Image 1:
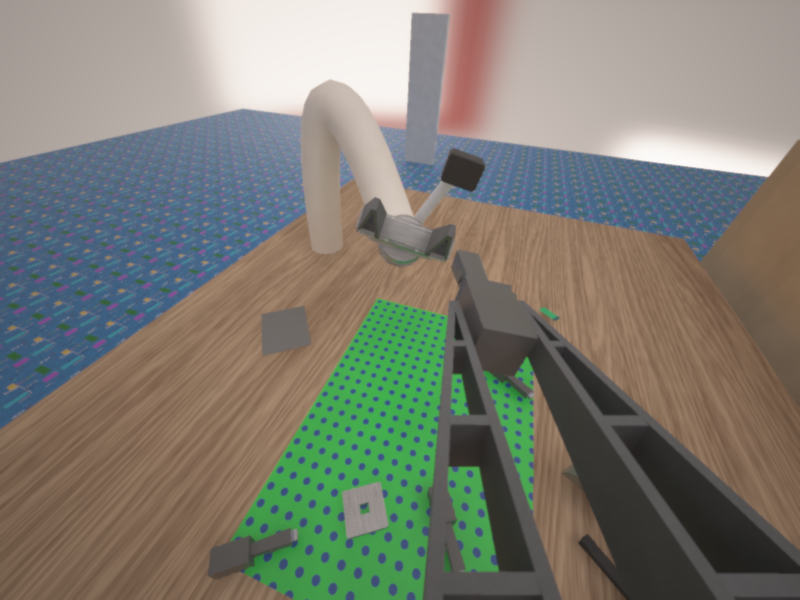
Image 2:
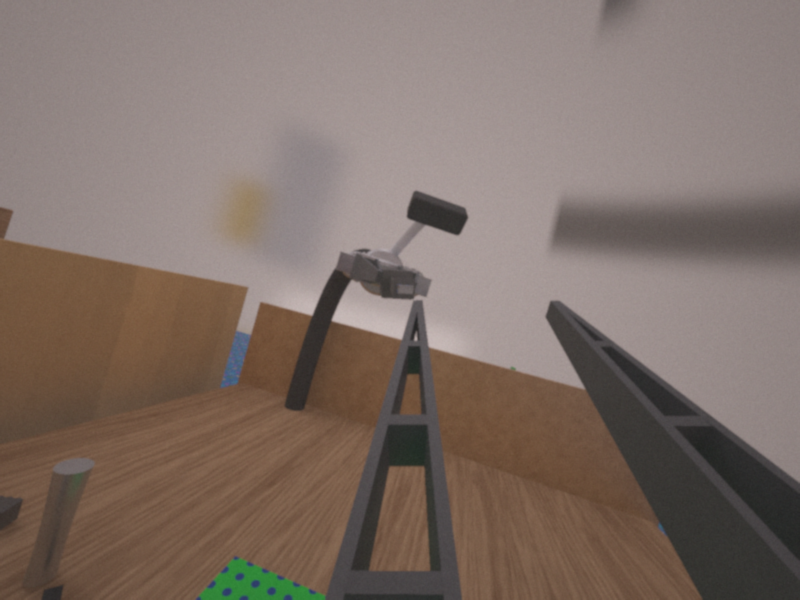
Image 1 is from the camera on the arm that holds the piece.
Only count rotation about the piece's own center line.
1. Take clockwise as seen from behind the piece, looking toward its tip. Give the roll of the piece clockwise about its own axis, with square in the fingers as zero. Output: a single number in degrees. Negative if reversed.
13
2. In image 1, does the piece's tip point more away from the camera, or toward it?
away
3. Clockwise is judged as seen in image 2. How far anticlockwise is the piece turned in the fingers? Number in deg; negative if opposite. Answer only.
13
